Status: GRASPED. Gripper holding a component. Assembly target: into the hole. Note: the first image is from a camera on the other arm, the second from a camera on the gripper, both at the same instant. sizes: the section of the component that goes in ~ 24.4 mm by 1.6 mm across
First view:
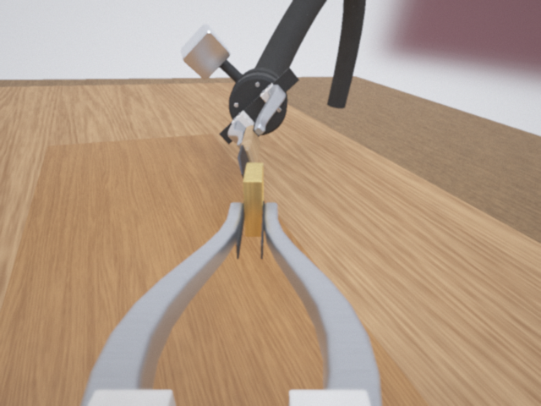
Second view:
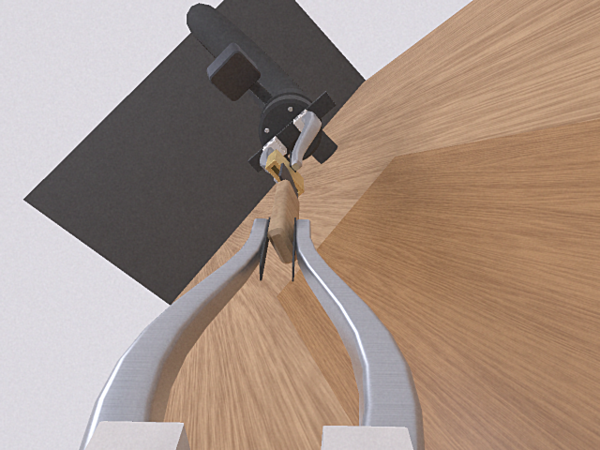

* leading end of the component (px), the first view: (244, 179)
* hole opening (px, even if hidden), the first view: (255, 188)
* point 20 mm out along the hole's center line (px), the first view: (256, 175)
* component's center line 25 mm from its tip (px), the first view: (247, 164)
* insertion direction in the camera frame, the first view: [0.00, 0.46, -0.89]
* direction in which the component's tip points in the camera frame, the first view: [-0.01, 0.48, -0.88]
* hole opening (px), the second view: (285, 180)
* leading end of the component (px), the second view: (290, 175)
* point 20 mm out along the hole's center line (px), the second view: (284, 191)
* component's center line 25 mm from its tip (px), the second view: (288, 189)
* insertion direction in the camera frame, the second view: [-0.01, -0.48, 0.88]
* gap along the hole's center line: 7.3 mm
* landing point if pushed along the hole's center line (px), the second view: (290, 171)
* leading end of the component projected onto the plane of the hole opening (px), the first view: (243, 184)
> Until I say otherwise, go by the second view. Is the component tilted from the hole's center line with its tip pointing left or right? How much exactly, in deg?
1° right
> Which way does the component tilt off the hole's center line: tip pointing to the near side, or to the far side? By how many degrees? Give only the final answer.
0°
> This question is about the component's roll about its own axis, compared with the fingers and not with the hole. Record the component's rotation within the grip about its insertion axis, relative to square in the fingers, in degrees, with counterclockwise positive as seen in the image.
+24°
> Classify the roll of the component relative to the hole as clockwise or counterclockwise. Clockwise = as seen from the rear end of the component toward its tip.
clockwise
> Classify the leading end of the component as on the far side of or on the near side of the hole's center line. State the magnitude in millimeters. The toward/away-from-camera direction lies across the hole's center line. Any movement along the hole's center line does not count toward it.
6.8 mm to the near side
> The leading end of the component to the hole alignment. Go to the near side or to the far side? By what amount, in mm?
6.8 mm to the far side
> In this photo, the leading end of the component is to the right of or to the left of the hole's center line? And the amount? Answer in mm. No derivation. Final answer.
3.4 mm right
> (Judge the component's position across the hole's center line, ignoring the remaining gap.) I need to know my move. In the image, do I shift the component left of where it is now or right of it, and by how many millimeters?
Left of it, 3.4 mm
